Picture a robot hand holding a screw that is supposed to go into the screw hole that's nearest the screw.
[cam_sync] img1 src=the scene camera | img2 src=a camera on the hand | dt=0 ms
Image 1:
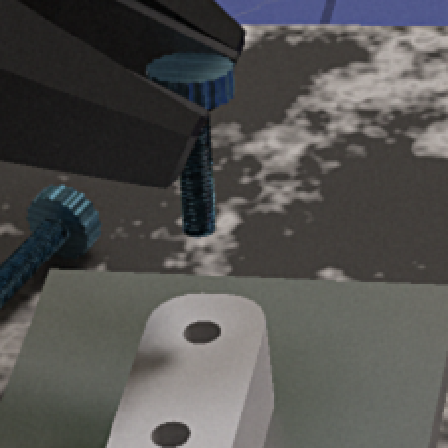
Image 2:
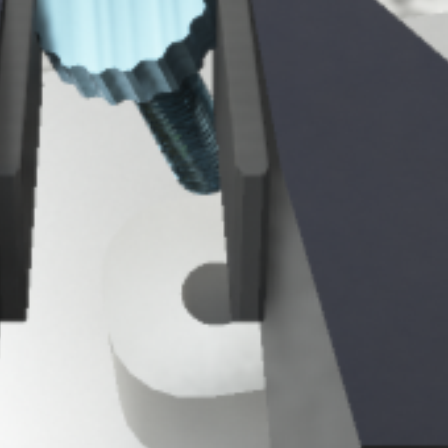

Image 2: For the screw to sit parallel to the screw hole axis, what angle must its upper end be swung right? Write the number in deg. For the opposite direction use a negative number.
12

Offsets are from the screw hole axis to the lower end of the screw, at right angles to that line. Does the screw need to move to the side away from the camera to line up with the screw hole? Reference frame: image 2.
No
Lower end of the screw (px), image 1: (199, 230)
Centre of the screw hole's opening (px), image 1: (202, 332)
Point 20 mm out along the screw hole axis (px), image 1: (190, 240)
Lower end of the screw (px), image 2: (207, 166)
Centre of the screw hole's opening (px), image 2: (216, 293)
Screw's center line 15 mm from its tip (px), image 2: (165, 83)
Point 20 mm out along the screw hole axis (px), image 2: (211, 196)
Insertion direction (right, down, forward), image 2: [0.12, 0.56, 0.82]
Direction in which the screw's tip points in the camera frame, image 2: [0.32, 0.52, 0.79]
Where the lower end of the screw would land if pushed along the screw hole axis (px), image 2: (213, 276)
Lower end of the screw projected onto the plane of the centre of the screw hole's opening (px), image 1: (212, 332)

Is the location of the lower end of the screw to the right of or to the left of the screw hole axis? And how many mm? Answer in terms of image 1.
2 mm right

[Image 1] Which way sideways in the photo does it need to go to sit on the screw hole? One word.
left
